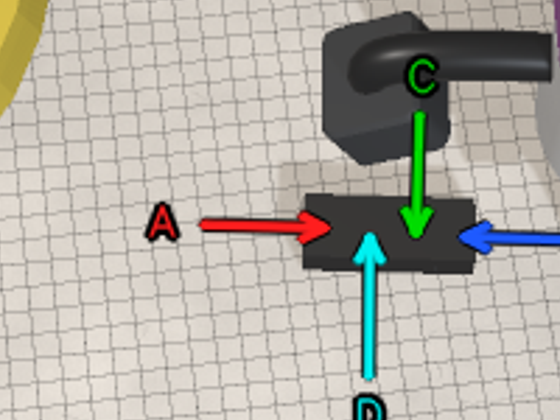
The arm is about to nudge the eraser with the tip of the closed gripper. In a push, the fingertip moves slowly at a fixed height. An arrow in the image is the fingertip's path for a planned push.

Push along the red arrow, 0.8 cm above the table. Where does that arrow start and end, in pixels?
From [204, 224] to [325, 228]

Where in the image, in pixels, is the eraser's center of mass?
[388, 234]

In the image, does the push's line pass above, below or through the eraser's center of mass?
Through it

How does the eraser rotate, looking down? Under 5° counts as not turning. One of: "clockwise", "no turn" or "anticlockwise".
no turn
